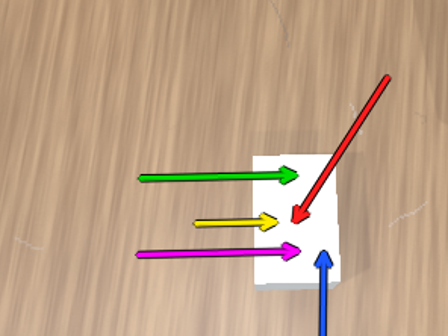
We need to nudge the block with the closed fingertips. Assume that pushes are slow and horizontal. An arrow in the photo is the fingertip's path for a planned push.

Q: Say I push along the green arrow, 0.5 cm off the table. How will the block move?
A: It slides, and turns clockwise by about 45° (seen from above).

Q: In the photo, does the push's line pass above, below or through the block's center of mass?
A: Above it

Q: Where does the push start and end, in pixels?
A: From (141, 178) to (294, 175)
